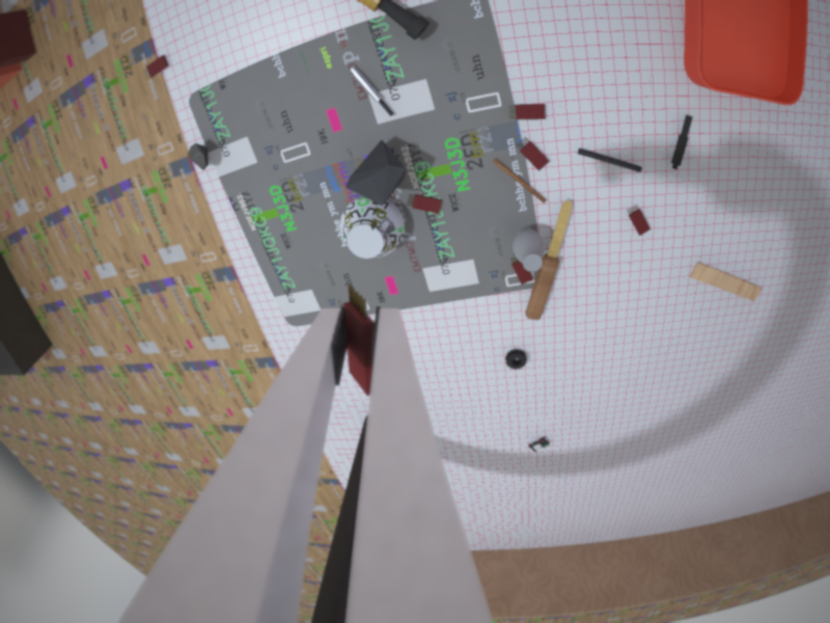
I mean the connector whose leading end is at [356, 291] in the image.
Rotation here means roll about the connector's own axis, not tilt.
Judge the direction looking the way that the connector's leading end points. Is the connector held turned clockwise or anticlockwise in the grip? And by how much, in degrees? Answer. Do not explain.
29° clockwise

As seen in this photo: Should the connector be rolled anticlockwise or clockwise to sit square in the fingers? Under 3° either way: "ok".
Clockwise

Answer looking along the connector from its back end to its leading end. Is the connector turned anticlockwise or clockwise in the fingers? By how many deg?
29° clockwise

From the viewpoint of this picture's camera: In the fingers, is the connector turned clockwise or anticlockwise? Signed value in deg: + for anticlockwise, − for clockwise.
+29
